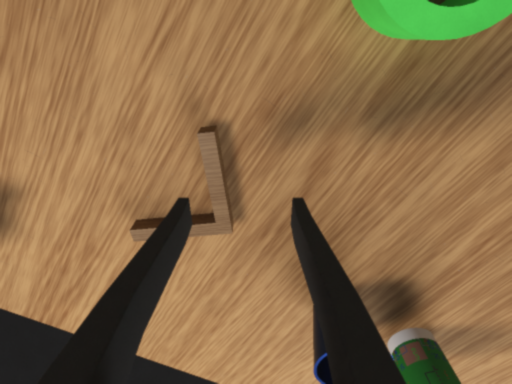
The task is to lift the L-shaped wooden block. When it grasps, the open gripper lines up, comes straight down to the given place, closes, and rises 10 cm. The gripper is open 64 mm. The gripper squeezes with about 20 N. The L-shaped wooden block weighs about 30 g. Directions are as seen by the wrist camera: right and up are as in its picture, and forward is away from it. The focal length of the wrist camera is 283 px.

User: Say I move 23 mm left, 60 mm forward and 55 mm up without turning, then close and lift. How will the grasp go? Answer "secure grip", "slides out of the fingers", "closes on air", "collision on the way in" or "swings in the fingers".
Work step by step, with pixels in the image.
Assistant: Open fingertips: (179, 141) and (255, 141)
Their height above the table: 15 mm
Way in: clear.
The fingers overlap it by 4 mm from their tips.
Width at the pads: 14 mm
Once gripped, the pads press on it head-on.
Weight: about 30 g
Center of mass: (197, 204), 68 mm horizontally from the middle of where it's gripped
The pads can hold that.
Answer: secure grip

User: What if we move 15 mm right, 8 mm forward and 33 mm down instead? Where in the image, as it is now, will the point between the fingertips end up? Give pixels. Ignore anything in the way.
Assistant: (263, 261)

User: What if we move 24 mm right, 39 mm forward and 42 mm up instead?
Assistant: (274, 154)

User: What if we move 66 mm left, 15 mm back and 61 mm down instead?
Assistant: (127, 318)

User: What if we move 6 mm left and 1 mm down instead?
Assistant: (231, 213)
